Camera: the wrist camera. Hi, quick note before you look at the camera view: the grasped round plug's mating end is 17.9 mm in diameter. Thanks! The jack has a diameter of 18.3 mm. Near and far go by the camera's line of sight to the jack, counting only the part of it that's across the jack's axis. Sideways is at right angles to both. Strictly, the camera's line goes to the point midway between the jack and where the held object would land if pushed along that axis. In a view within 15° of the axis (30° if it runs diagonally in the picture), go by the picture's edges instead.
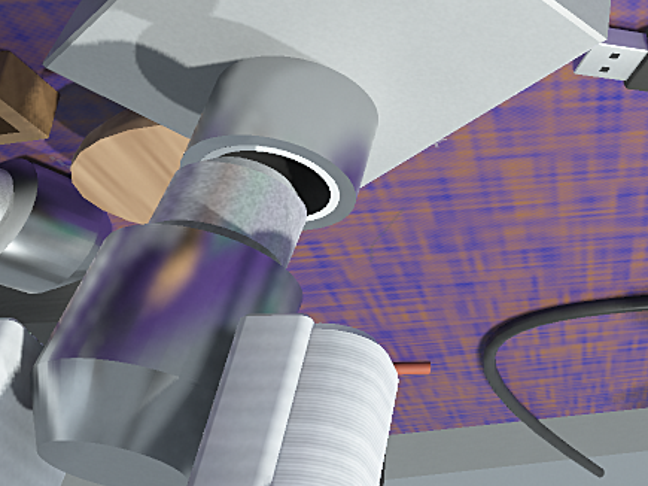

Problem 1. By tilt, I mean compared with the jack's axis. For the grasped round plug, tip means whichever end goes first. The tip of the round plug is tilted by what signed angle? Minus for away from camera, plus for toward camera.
+2.2°

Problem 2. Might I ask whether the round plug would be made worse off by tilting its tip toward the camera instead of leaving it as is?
Yes

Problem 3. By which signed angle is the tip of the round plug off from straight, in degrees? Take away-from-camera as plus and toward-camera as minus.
-2.2°

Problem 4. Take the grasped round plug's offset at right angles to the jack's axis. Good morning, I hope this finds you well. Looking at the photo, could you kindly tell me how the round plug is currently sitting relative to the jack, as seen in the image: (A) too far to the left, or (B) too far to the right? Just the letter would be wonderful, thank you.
A

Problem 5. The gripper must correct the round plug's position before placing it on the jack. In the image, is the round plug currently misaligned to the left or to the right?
To the left

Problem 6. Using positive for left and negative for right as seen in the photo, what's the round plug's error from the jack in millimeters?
+2.8 mm

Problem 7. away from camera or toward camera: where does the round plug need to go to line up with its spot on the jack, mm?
away from camera, 13.3 mm

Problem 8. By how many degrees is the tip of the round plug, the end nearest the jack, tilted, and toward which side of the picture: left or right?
3.6° to the right

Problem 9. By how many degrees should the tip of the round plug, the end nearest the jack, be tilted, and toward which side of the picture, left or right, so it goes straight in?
3.6° to the left

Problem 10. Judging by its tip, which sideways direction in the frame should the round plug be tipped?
Left
